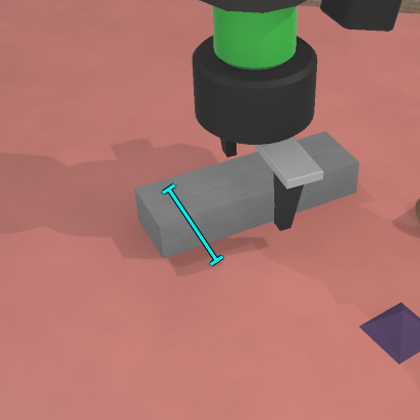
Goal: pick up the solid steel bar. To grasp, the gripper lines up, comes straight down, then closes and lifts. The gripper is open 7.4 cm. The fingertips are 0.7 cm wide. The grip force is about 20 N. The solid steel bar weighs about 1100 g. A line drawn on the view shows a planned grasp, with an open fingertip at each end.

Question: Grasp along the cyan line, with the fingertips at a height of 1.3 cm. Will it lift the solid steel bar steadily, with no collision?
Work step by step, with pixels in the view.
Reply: Open fingertips: (168, 189) and (216, 260)
Way in: clear.
The fingers overlap it by 1.2 cm from their tips.
Width at the pads: 4.1 cm
Once gripped, the pads press on it about 5° from head-on.
Weight: about 1100 g
Center of mass: (249, 190), 4.6 cm horizontally from the middle of where it's gripped
That's more twist than the pads can resist.
Answer: No.
